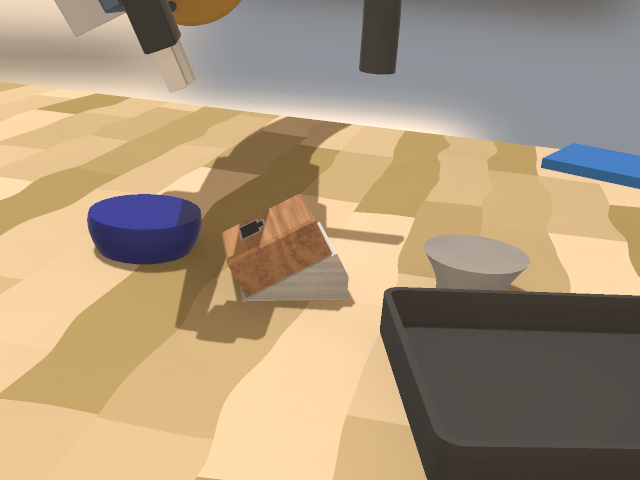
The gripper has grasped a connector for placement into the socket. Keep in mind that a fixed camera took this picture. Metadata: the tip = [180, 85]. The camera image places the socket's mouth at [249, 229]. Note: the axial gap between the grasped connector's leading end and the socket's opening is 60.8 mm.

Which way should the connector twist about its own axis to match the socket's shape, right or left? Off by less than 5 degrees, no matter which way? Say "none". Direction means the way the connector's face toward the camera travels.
right
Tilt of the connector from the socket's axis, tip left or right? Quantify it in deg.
5.3 degrees left
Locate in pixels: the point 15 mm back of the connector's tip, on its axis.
[163, 45]
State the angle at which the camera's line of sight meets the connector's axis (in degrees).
78.0
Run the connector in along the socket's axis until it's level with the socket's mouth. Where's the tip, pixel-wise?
[256, 226]
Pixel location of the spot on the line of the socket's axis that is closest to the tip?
[173, 89]
